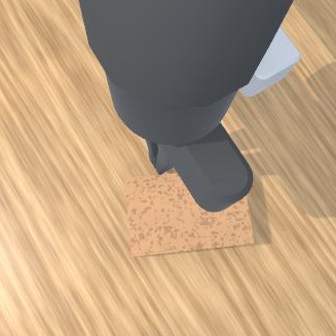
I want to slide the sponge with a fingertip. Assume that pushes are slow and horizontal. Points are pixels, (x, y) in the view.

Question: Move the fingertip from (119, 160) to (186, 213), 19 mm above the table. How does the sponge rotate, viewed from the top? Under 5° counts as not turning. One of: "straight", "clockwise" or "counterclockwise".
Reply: counterclockwise
